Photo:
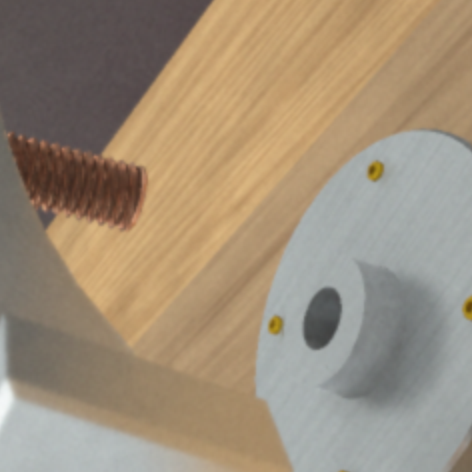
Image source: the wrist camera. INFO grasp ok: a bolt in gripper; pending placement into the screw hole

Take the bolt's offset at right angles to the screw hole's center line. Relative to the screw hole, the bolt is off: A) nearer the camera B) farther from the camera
A

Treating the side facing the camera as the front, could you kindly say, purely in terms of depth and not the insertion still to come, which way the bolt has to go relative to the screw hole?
Toward the back

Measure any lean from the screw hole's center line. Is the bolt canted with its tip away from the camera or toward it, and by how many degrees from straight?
Tip toward the camera, 4°

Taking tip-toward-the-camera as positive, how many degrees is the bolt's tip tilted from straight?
4 degrees

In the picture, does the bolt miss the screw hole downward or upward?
It misses upward in the picture.

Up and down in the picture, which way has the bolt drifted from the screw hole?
Up

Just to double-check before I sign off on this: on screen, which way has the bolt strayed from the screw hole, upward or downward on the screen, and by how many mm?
Upward, 9.7 mm

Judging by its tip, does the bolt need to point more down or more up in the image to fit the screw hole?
down
